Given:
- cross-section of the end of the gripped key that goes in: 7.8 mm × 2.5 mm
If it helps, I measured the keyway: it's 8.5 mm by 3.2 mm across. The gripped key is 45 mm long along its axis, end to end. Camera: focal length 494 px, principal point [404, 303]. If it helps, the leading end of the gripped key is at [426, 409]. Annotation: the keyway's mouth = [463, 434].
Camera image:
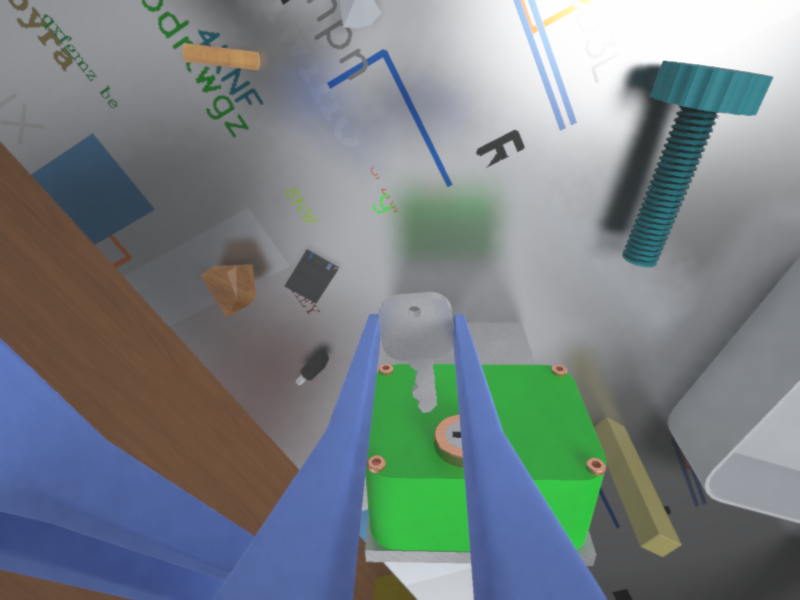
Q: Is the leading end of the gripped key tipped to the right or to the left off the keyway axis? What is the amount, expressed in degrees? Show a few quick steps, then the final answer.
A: Leading end at [426, 409]
30 mm back along its center line: [417, 338]
If it were straight, that would be at [426, 338]
The difference has a component of 8.8 px to the left
At about 3.19 px/mm, that's 8.8 / 3.19 = 2.8 mm
Its back end leans asin(2.8 / 30) = 5° that way, so its leading end points to the right
So: Right, 5°

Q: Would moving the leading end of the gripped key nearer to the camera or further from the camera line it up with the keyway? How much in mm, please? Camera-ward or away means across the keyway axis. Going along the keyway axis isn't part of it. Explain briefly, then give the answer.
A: Leading end at [426, 409], keyway at [463, 434]
Gap along the axis ≈ 20.0 mm
Pushed straight in, it lands at [425, 450]
Its miss has a component of 18.2 px nearer to the camera
Scale that way ≈ 2.02 px/mm
Offset = 18.2 / 2.02 = 9.0 mm
So: Further, 9.0 mm

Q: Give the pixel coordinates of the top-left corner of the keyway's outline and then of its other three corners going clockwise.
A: [452, 431], [474, 431], [475, 438], [452, 437]

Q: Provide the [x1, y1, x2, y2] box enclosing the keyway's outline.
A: [452, 431, 475, 438]

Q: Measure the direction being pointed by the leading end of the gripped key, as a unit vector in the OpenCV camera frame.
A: [0.11, 0.86, 0.50]
